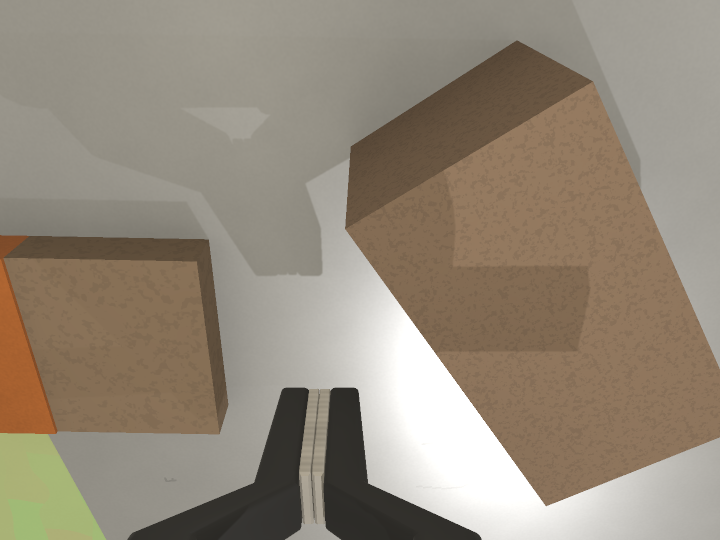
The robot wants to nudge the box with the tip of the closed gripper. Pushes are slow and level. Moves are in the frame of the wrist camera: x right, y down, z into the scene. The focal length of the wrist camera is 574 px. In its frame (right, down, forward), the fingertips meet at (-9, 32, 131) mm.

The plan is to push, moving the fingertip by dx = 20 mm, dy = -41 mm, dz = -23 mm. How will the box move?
It slides, and turns clockwise by about 25° (seen from above).

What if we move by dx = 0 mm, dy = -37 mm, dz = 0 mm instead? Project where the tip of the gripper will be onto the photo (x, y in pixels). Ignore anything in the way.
(321, 250)

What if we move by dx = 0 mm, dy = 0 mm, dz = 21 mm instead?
(326, 392)
